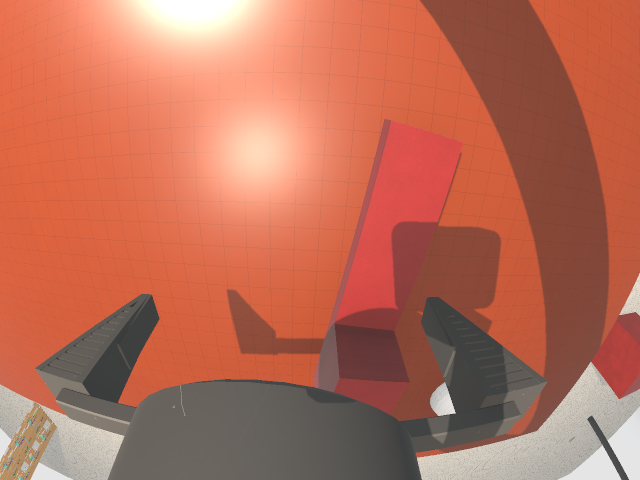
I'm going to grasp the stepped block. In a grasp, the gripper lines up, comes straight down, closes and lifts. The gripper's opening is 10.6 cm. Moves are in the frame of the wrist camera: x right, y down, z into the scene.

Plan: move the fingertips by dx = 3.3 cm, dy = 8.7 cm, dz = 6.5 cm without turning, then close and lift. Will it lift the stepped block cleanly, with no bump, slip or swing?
No.

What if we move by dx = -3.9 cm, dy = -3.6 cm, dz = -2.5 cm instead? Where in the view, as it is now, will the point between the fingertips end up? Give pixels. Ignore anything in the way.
(152, 209)

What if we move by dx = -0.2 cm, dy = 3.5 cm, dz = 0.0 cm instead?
(282, 395)

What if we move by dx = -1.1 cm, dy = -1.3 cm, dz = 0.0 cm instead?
(254, 277)

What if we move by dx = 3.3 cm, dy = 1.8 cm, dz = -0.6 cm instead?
(374, 363)
